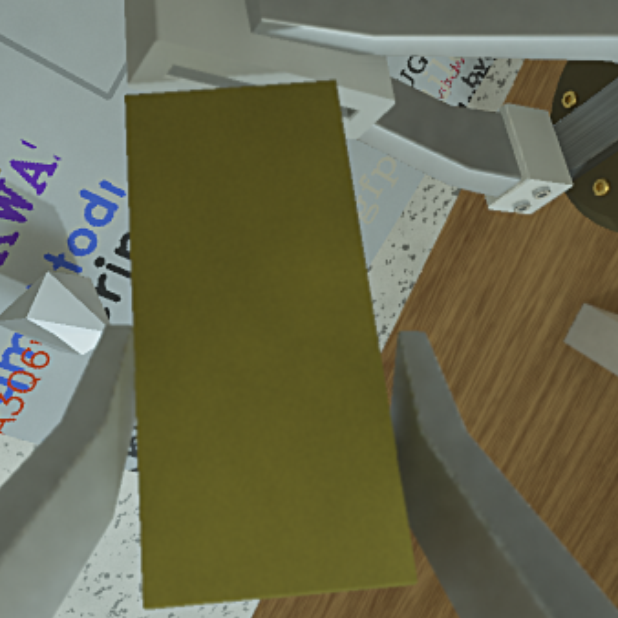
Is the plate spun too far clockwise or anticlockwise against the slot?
anticlockwise
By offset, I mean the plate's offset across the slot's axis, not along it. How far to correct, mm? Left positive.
-7 mm
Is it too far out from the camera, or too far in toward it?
Too far in toward the camera, 7 mm.
